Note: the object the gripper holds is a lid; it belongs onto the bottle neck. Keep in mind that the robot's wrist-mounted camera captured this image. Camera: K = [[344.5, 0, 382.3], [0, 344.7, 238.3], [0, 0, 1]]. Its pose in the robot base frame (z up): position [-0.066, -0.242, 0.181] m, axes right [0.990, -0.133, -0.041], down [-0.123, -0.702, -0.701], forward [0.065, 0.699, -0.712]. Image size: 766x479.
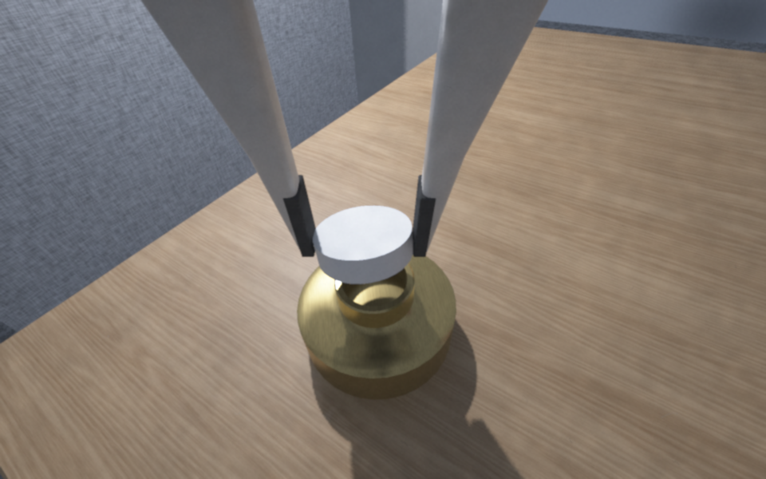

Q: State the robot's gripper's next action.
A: Swing the lid's top 2 deg to the right and 12 deg nearer to the camera, pivoting on its bottom. Move the lid 2.8 mm to the right. Then slide it straight on.
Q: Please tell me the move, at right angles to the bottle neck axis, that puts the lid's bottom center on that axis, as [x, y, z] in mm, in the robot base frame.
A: [2.8, -0.5, 0.0]
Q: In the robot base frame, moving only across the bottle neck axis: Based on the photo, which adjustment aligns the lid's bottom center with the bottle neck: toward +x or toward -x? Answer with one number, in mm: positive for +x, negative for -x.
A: 2.8
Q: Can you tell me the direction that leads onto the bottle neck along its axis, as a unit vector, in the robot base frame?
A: [0.00, 0.00, -1.00]
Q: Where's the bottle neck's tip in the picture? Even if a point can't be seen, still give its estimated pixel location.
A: [374, 278]
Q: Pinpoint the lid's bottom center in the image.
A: [365, 252]
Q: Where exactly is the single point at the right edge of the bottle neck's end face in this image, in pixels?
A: [412, 273]
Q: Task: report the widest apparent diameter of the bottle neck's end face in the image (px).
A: 77
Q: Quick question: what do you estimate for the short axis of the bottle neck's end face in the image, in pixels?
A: 61
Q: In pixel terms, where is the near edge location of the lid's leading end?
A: [368, 283]
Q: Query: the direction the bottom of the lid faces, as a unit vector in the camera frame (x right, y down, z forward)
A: [0.10, 0.83, 0.55]
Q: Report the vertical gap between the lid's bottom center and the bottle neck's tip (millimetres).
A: 18.9
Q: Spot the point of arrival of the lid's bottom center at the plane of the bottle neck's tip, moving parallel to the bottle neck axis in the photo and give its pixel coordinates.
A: [368, 278]
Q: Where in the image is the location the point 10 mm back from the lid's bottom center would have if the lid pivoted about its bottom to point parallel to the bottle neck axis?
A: [364, 237]
